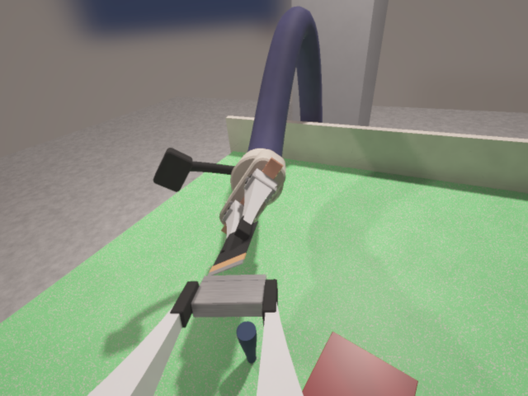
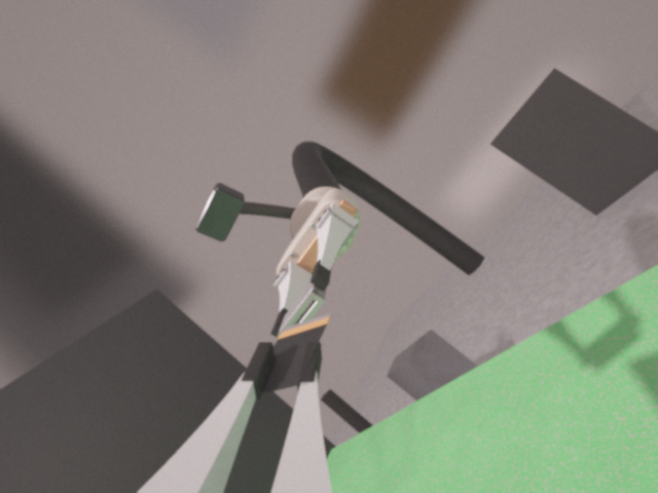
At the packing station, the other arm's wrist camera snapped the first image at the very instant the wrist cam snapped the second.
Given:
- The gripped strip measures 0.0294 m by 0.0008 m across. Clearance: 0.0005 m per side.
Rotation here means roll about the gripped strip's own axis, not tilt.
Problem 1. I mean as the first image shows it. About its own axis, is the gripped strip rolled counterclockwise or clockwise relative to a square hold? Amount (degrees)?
Clockwise, 24°
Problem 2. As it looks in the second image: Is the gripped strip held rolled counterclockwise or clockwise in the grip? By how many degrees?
Counterclockwise, 24°
